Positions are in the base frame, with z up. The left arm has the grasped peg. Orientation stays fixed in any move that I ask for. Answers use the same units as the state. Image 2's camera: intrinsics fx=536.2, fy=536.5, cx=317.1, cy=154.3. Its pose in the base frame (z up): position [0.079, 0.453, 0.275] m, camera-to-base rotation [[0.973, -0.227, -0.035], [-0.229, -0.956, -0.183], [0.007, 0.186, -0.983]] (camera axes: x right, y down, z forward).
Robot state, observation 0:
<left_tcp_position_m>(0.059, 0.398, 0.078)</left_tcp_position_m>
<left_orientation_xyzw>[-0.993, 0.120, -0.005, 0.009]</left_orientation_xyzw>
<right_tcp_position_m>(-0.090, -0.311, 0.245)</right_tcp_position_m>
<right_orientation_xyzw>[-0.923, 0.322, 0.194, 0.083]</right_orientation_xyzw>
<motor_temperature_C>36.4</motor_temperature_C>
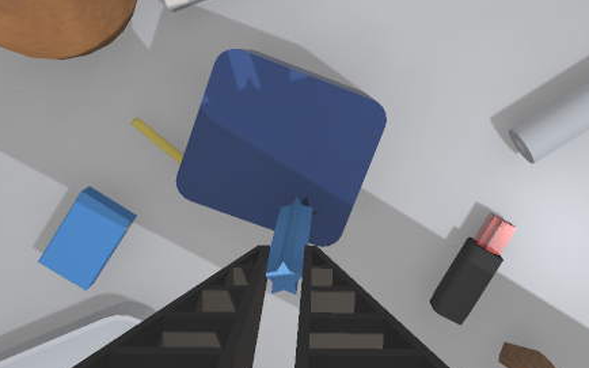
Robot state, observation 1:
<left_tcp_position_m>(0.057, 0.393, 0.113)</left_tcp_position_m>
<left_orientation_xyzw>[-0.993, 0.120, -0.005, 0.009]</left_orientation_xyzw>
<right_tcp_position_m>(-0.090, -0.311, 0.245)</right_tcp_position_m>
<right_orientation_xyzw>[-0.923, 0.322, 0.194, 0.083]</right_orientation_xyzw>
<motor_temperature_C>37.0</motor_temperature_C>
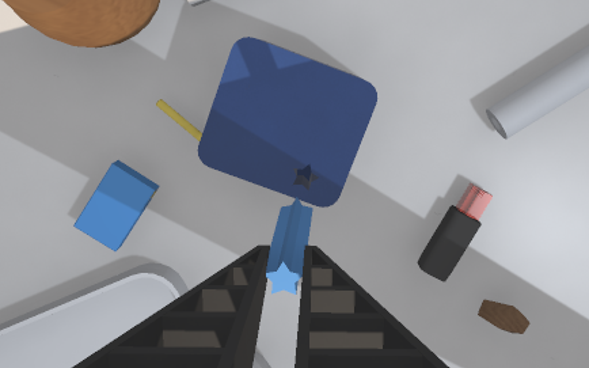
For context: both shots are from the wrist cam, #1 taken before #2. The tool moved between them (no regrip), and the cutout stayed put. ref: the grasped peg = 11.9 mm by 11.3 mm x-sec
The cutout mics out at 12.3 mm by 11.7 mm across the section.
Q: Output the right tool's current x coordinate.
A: -0.090 m
